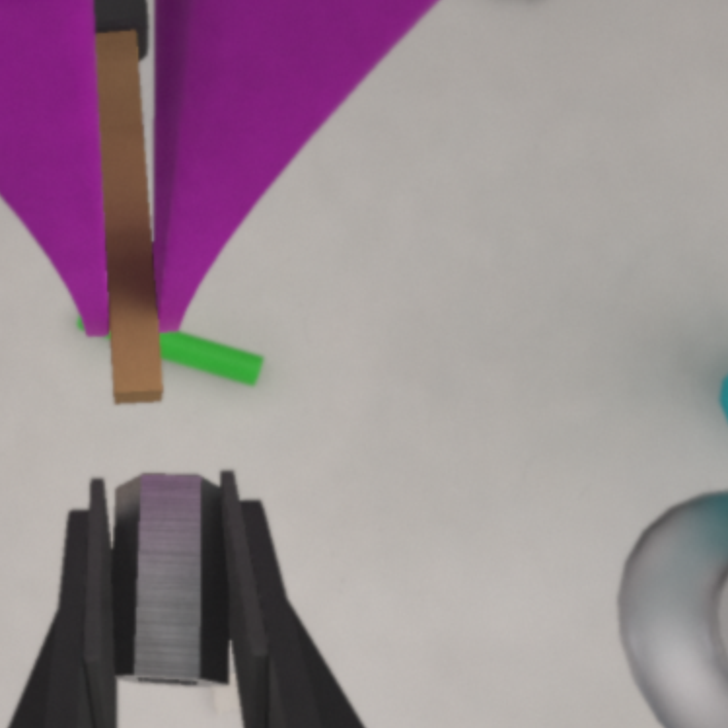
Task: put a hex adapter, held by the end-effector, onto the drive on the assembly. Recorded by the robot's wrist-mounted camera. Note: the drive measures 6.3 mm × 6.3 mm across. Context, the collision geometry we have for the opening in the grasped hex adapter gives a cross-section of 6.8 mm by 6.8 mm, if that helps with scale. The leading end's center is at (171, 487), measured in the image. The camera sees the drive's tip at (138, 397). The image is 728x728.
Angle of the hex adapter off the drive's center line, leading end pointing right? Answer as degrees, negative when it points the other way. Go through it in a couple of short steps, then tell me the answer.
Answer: Leading end at (171, 487)
20 mm back along its center line: (167, 654)
If it were straight, that would be at (183, 655)
The difference has a component of 16.1 px left
At about 8.62 px/mm, that's 16.1 / 8.62 = 1.9 mm
Its rear end leans asin(1.9 / 20) = 5° that way, so its leading end points right
So: 5

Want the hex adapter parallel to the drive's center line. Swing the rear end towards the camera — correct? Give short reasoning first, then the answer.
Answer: If it were straight, the hex adapter would be seen about 82° from end-on
It's seen about 73° from end-on
Its rear end leans 82 - 73 = 9° towards the camera, so its leading end points away from the camera
So: no

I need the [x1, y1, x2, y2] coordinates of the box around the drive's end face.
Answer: [113, 389, 163, 404]

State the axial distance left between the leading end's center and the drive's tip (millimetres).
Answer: 12.2

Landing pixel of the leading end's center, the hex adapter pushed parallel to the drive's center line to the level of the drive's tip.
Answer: (164, 392)

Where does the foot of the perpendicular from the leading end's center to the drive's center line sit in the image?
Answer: (144, 490)
